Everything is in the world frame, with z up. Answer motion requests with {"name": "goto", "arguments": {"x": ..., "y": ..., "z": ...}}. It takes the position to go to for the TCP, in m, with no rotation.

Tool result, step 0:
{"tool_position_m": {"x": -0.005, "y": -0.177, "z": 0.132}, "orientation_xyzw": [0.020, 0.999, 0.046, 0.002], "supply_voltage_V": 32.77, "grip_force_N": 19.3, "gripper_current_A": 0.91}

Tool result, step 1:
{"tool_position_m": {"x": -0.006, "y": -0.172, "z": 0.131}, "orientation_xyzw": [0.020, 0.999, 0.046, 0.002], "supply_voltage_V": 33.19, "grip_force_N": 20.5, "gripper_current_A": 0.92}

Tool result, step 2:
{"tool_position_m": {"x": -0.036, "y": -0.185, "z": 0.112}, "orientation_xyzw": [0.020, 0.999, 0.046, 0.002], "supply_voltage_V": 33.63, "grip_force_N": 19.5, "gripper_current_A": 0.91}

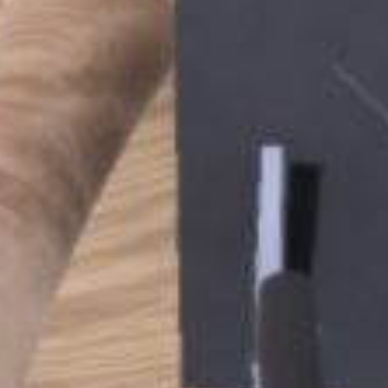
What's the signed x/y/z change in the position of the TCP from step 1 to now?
{"x": -0.030, "y": -0.013, "z": -0.019}

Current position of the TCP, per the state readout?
{"x": -0.036, "y": -0.185, "z": 0.112}
